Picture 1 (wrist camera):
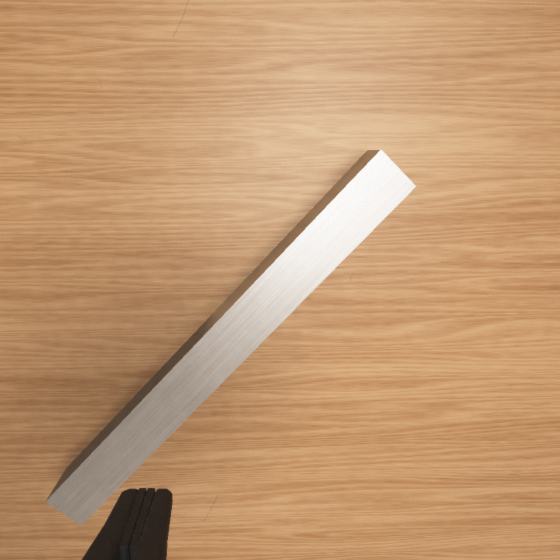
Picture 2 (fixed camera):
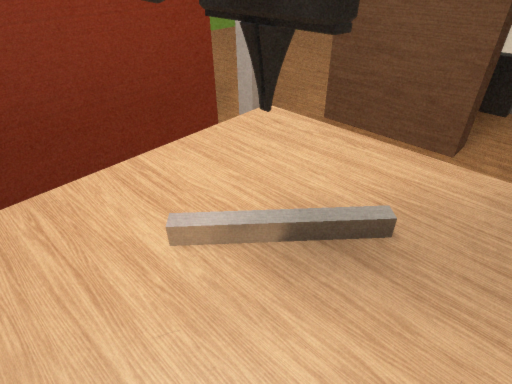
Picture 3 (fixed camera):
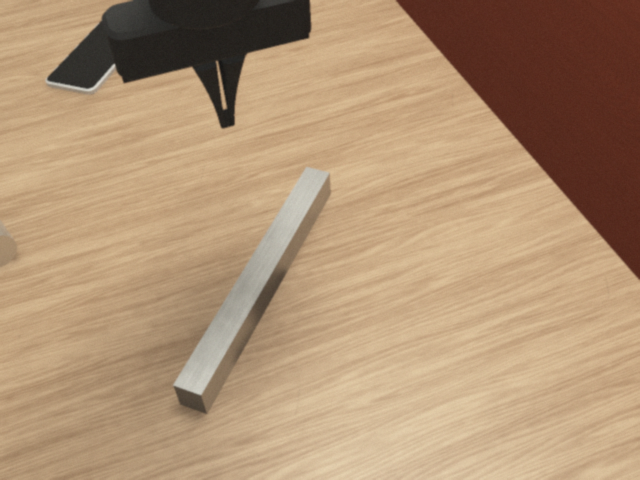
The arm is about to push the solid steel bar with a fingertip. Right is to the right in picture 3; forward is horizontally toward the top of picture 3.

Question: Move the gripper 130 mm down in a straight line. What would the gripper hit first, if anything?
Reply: Nothing
